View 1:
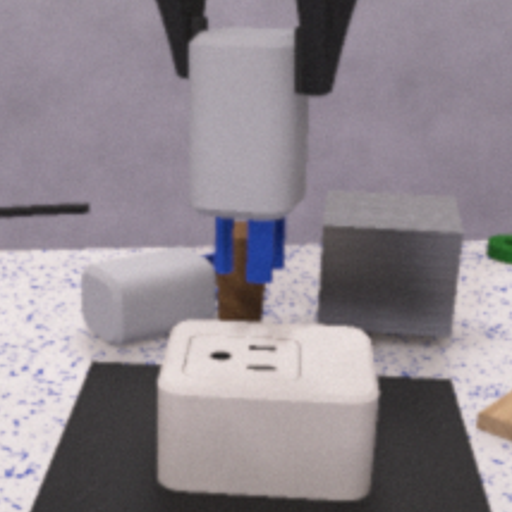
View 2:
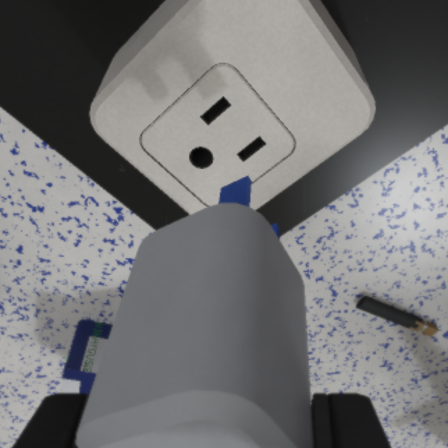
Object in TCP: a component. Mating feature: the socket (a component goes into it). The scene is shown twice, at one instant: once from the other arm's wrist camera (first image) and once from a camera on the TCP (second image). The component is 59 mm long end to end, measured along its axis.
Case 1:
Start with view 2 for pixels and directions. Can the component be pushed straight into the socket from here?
Not yet. Swing the component's rear end 3.2° right, pivoting on its tip. Turn it 12.3° counterclockwise, as seen from its rear end. Shift the component 0.34 cm left and 0.31 cm to the near side. Then push it straight in.
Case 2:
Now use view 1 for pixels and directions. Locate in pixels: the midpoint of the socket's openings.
[242, 356]
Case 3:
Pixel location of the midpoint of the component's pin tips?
[246, 274]
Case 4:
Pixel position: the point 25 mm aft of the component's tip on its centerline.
[248, 176]
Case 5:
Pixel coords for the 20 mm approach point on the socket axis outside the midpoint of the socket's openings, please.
[245, 286]
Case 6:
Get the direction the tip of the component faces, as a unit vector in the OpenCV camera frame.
[0.00, 0.94, 0.34]
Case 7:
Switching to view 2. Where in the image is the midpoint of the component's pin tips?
[230, 216]
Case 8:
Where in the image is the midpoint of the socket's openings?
[218, 143]
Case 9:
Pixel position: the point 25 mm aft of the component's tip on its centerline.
[220, 296]
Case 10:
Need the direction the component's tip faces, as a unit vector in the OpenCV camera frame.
[0.02, -0.69, 0.72]
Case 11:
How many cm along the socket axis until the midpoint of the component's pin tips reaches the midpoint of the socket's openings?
2.53 cm
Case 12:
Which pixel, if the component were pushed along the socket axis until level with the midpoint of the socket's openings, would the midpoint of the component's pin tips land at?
[231, 156]
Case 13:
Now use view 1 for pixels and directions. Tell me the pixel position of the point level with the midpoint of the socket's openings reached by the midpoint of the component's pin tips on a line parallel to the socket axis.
[242, 364]
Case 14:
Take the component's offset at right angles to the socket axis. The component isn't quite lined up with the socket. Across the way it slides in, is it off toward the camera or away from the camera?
toward
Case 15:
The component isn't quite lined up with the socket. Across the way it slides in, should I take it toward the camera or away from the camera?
away
